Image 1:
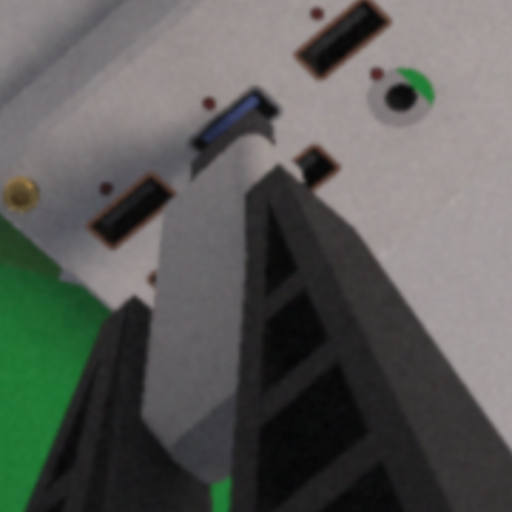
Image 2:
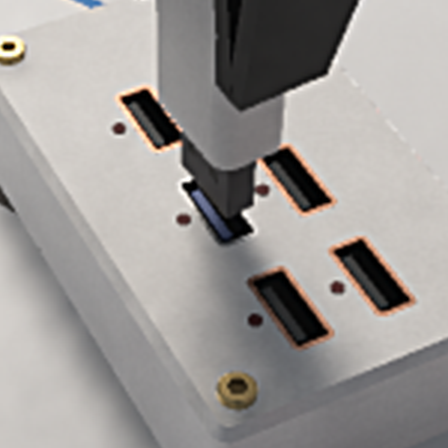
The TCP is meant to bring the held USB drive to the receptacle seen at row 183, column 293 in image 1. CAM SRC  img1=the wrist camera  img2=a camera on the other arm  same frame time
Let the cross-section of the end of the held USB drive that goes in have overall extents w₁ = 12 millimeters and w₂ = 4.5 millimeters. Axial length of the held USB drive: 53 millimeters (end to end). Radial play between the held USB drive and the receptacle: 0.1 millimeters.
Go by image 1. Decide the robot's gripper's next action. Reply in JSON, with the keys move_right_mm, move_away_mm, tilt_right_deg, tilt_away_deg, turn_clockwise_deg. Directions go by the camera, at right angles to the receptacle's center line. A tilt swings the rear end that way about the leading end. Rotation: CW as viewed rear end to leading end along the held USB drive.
{"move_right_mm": 8.0, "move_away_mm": 9.8, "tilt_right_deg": 1, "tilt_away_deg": 1, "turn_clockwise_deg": 3}
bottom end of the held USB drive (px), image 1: (232, 144)
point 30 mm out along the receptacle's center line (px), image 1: (310, 324)
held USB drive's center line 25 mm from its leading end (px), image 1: (231, 256)
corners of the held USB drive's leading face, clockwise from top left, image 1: (189, 162), (251, 105), (275, 126), (213, 182)
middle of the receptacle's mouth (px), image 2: (295, 179)
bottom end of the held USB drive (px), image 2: (216, 185)
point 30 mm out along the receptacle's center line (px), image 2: (312, 11)
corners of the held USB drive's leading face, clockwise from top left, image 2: (179, 163), (207, 151), (254, 207), (226, 220)
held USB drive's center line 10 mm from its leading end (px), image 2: (218, 132)
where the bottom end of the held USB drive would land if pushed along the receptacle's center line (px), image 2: (215, 209)
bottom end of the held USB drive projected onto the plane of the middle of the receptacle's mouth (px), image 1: (231, 126)

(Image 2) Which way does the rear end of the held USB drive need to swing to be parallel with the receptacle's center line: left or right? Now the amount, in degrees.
1° right
